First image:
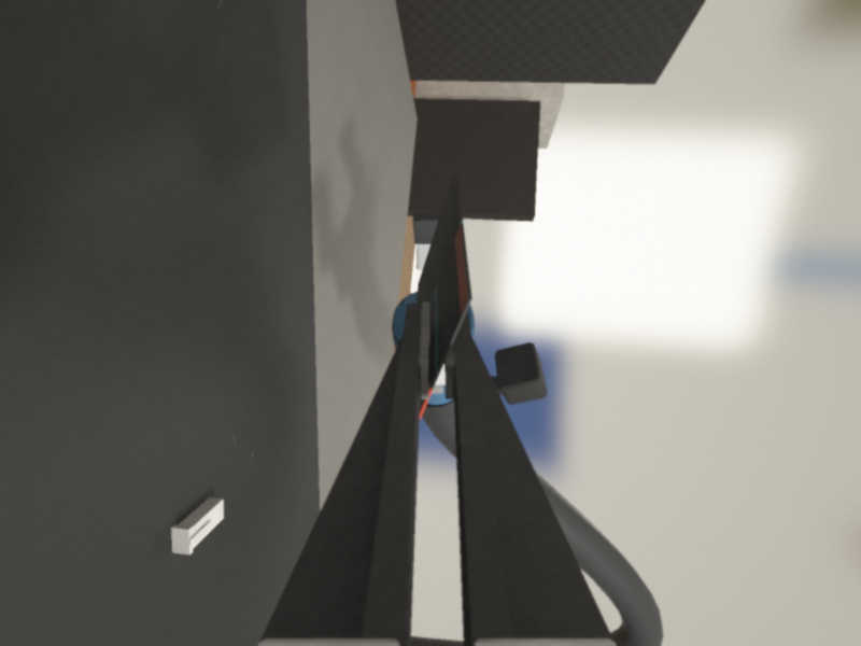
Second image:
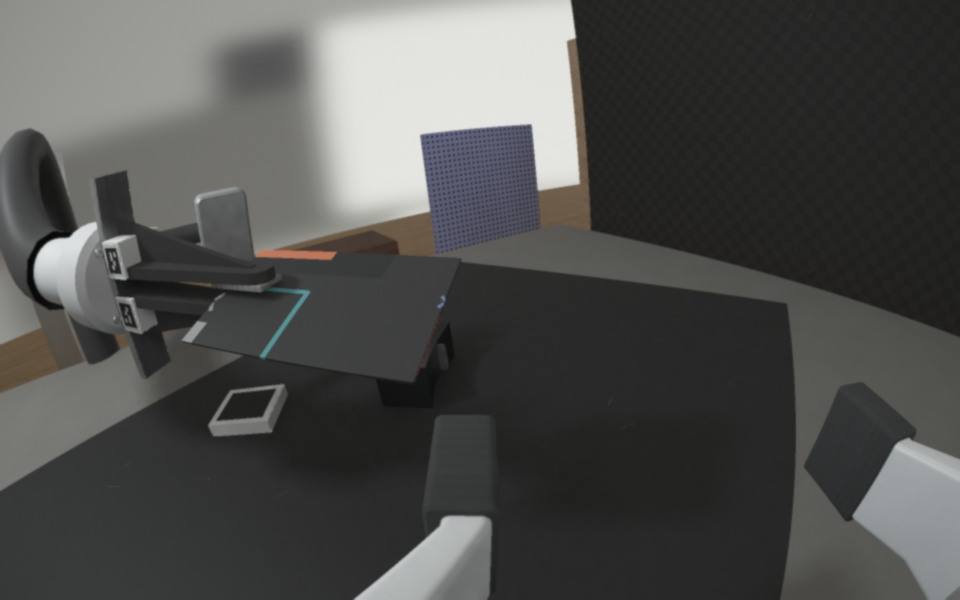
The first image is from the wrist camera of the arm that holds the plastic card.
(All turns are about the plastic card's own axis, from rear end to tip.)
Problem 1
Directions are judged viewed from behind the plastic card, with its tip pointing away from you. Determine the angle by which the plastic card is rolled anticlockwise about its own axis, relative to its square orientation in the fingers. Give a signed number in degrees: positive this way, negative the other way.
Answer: -17
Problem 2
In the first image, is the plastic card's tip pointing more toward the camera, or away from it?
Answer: away
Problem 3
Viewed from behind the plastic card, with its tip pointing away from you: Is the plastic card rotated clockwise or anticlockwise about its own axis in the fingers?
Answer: clockwise
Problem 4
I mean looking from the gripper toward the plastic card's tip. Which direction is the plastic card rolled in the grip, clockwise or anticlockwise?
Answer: clockwise
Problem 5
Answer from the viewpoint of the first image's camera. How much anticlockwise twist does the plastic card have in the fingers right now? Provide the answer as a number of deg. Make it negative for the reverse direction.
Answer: -17
